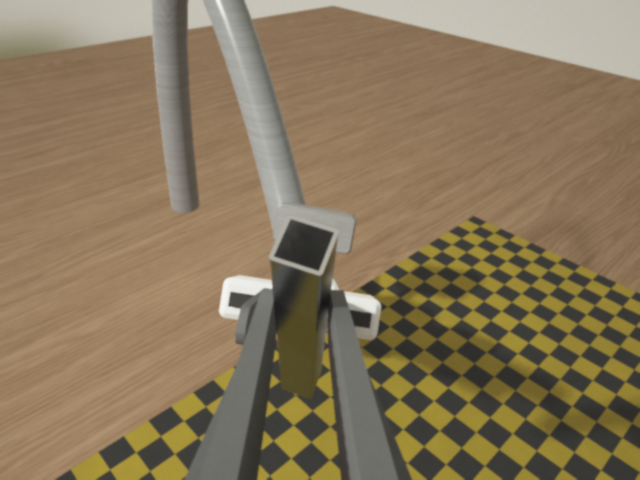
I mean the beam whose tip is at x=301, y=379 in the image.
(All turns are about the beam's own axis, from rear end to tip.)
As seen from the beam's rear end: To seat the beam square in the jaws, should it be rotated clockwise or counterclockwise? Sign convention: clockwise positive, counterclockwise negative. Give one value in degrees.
-19.0
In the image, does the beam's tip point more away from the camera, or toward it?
away
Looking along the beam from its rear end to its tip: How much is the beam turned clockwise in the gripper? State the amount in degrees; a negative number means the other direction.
19.0
